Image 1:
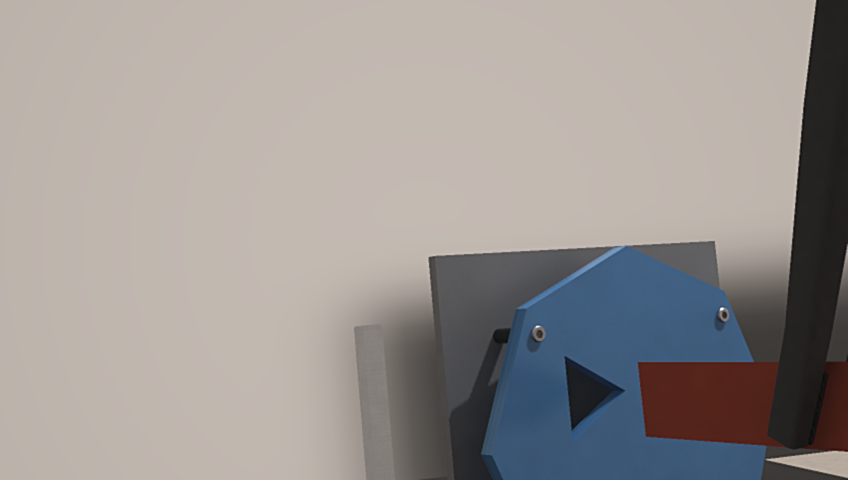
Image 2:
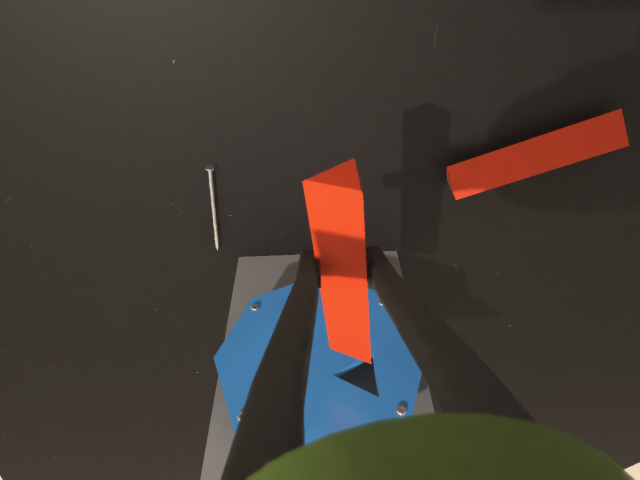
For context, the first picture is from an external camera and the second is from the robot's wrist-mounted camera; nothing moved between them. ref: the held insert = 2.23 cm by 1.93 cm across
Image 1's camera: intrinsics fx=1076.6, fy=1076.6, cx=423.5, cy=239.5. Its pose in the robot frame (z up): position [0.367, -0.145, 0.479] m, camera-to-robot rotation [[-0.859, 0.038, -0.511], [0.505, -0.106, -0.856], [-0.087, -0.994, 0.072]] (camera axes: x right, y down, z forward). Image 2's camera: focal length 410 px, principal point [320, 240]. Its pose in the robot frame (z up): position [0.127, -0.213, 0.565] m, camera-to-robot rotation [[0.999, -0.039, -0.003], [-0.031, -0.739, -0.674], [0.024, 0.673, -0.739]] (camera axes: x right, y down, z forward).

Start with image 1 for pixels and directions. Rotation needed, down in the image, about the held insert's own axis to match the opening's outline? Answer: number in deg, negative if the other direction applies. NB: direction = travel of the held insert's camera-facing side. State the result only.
-2
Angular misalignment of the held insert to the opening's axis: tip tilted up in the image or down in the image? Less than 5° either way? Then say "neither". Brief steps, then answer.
Tip at [655, 396]
50 mm back along its center line: [797, 400]
If it were straight, that would be at [787, 399]
The difference has a component of 0.9 px down in the image
At about 3.85 px/mm, that's 0.9 / 3.85 = 0.2 mm
Its rear end leans asin(0.2 / 50) = 0° that way
=> neither
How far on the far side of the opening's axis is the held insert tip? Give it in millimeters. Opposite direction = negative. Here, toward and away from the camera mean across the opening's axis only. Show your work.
Image 1: tip at [655, 396], opening at [588, 396]
Image 2: tip at [355, 346], opening at [361, 373]
Let g be the gap along the axis, d the offset away from image 1's camera, and s the offset downward in image 1
s ≈ -0.5 mm
In image 1 it looks 20.0 mm out along the axis: 0.63 g + 0.78 d = 20.0
In image 2 it looks -4.1 mm across the axis (right is positive): -1.0 d - 0.03 s = -4.1
Solving: g = 26.7 mm, d = 4.1 mm
=> 4.1
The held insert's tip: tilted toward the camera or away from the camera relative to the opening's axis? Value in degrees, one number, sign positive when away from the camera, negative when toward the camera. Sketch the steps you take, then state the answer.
Tip at [655, 396]
50 mm back along its center line: [797, 400]
If it were straight, that would be at [787, 399]
The difference has a component of 10.6 px away from the camera
At about 2.64 px/mm, that's 10.6 / 2.64 = 4.0 mm
Its rear end leans asin(4.0 / 50) = 5° that way, so its tip points toward the camera
=> -5
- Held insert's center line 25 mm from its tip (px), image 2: [352, 315]
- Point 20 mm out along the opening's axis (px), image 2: [363, 353]
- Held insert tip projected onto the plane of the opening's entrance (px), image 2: [354, 374]
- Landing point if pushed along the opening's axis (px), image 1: [598, 394]
